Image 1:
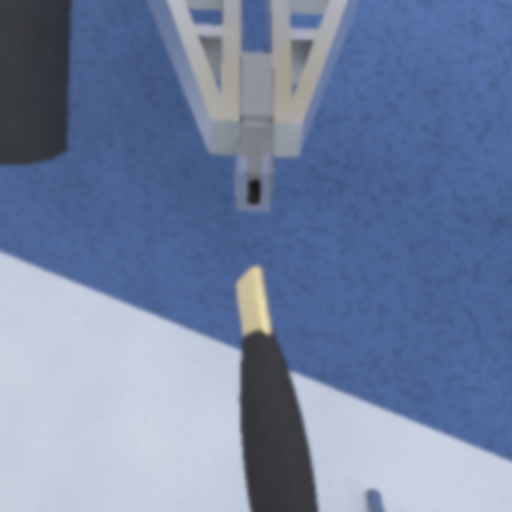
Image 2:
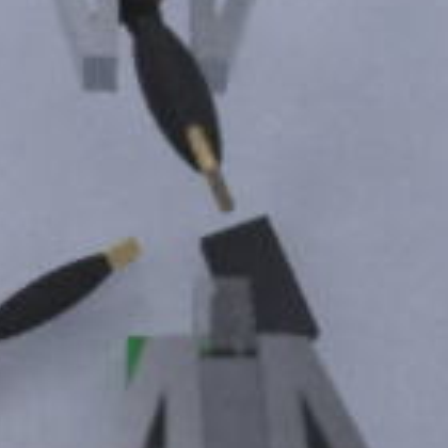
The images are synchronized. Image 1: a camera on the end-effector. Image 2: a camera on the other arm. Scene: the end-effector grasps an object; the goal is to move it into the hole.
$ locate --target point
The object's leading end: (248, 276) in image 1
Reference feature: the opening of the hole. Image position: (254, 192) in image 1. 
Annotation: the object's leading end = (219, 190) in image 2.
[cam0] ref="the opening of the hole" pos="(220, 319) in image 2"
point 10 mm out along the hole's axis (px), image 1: (254, 252)
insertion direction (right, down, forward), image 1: [0.02, -0.75, 0.66]
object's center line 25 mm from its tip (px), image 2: (173, 87)
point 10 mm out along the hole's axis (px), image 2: (213, 249)
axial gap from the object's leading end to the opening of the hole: 15 mm
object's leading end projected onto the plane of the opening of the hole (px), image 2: (230, 292)
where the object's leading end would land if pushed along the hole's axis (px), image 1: (249, 180)

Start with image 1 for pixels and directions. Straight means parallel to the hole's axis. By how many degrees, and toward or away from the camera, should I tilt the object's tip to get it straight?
7 degrees, away from the camera.

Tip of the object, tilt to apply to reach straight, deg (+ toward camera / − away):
-7°

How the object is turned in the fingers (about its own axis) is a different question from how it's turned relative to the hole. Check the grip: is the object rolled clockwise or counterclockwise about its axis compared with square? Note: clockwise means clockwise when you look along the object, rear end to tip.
clockwise

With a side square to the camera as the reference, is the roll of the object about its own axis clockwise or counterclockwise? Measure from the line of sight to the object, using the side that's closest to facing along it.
clockwise

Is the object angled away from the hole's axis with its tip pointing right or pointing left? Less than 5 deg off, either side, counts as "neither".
left

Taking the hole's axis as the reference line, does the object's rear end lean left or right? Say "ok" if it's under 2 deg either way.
right

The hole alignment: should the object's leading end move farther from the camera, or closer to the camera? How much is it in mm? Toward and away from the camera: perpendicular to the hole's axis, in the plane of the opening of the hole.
3 mm farther

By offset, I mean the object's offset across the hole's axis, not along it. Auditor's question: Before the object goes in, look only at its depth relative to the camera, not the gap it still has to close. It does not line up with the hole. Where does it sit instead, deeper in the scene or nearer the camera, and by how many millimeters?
Nearer the camera, 3 mm

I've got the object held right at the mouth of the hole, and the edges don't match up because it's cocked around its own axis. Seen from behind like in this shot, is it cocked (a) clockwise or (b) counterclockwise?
a

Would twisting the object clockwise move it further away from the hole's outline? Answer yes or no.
Yes

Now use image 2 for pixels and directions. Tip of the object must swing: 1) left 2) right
1

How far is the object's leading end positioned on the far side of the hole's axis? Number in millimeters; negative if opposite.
-3

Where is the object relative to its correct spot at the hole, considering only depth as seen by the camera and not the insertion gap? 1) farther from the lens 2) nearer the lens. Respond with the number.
2
